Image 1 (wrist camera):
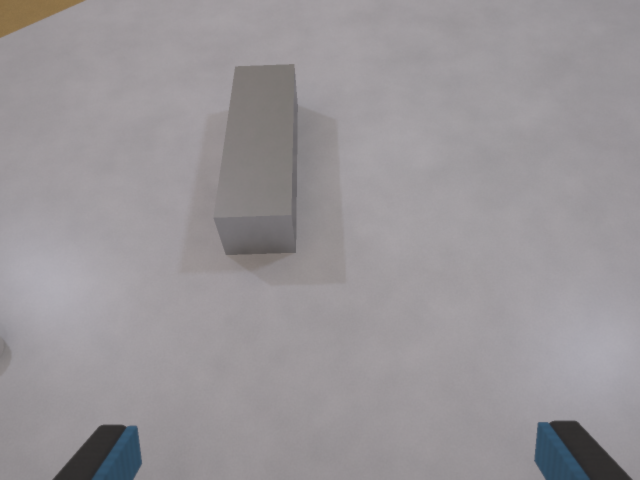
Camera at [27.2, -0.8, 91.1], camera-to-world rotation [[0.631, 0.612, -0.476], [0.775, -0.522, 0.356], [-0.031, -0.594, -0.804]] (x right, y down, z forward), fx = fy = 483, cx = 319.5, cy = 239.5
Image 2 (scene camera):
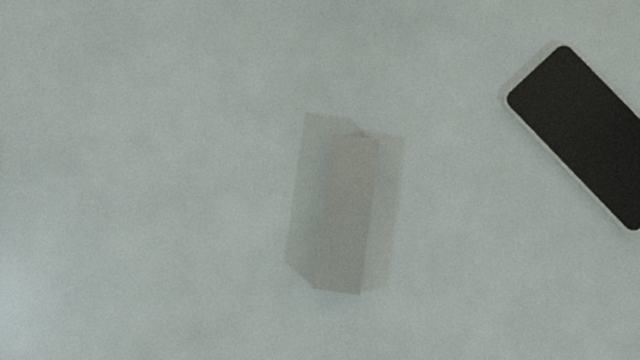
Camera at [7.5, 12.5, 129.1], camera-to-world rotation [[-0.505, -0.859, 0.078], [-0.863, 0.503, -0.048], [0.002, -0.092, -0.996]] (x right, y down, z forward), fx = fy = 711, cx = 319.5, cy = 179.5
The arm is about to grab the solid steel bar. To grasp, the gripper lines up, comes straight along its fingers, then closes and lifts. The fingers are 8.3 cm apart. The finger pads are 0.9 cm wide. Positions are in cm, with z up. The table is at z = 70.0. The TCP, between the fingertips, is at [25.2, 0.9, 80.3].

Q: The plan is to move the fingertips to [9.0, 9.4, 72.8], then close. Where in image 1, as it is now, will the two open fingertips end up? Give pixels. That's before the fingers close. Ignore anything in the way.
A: [191, 141] and [339, 138]

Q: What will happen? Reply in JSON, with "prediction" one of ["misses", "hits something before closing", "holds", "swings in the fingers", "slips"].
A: {"prediction": "holds"}
